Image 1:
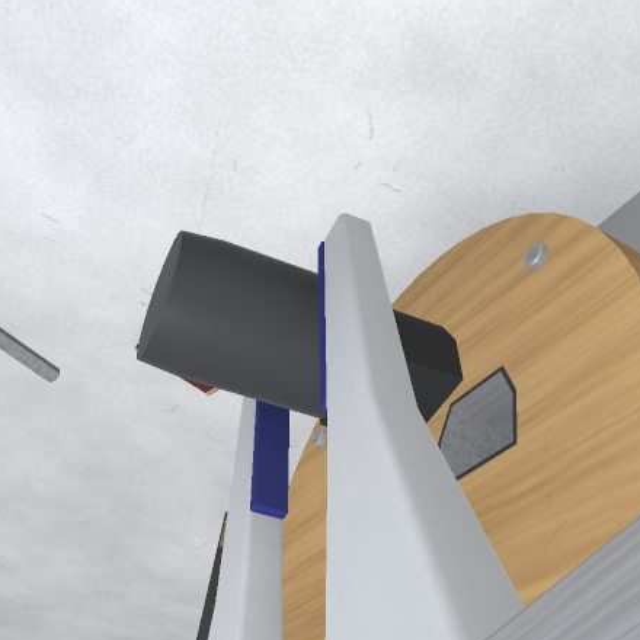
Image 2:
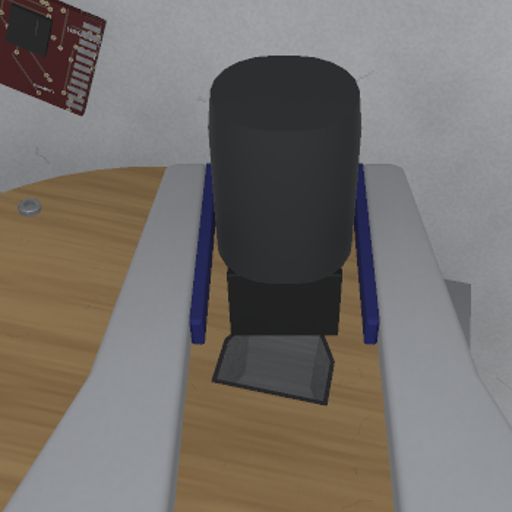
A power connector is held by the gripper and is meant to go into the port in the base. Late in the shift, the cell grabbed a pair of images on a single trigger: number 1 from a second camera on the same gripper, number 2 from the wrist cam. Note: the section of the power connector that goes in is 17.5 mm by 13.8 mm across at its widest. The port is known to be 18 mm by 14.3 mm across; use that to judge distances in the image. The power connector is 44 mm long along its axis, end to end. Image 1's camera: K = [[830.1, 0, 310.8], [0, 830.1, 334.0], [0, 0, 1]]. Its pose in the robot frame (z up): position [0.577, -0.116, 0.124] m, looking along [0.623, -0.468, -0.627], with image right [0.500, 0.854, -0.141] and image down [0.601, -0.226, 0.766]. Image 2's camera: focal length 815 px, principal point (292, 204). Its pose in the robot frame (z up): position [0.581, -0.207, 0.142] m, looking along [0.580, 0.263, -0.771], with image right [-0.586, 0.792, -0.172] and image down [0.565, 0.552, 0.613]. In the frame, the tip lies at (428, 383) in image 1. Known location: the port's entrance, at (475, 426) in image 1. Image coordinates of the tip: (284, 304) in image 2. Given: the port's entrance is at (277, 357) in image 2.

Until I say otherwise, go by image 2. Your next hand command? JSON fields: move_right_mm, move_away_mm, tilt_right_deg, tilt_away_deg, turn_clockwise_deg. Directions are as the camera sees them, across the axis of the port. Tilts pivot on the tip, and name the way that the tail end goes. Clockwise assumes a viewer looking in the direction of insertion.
{"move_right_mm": 0.1, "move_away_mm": -4.5, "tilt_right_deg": 5, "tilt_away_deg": 4, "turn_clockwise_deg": 10}
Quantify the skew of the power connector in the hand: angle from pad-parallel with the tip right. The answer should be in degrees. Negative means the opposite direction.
0
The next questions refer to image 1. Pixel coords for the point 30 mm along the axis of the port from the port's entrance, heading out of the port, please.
(308, 349)
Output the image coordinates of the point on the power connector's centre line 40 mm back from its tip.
(185, 304)
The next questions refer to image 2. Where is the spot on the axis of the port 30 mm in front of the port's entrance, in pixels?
(295, 227)
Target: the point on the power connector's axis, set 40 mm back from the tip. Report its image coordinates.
(284, 114)
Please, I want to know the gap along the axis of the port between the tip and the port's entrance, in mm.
8.7 mm
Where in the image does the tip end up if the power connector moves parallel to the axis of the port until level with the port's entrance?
(279, 337)
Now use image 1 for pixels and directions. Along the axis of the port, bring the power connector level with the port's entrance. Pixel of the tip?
(473, 404)
